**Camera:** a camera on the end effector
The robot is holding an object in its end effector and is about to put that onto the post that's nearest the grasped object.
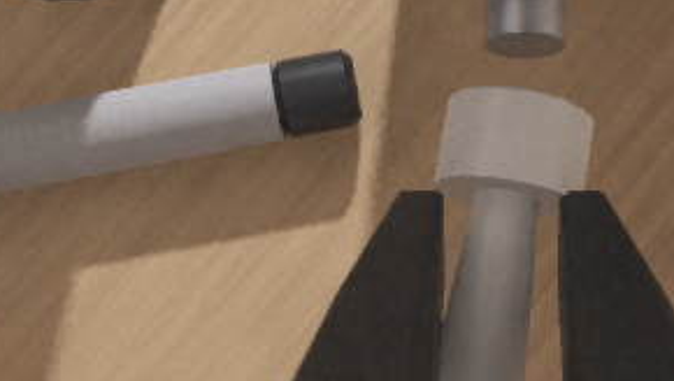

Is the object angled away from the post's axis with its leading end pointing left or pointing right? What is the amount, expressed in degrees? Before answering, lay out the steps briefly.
Leading end at (521, 109)
20 mm back along its center line: (488, 311)
If it were straight, that would be at (521, 314)
The difference has a component of 32.9 px left
At about 10.69 px/mm, that's 32.9 / 10.69 = 3.1 mm
Its back end leans asin(3.1 / 20) = 9° that way, so its leading end points right
Answer: 9° right

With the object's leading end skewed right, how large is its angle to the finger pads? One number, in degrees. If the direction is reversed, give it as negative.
9

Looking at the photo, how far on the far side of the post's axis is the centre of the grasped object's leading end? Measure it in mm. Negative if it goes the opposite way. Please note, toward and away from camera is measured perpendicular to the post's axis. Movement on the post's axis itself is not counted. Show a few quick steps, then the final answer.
Leading end at (521, 109), post at (525, 45)
Gap along the axis ≈ 5.0 mm
Pushed straight on, it lands at (521, 60)
Its miss has a component of 15.1 px away from the camera
Scale that way ≈ 3.38 px/mm
Offset = 15.1 / 3.38 = 4.5 mm
Answer: 4.5
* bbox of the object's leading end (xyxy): [449, 85, 593, 132]
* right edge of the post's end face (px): (566, 45)
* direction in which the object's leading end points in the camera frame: [0.16, -0.95, 0.27]
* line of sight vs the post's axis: 71°
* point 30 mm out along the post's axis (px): (525, 361)
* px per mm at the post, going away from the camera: 3.5
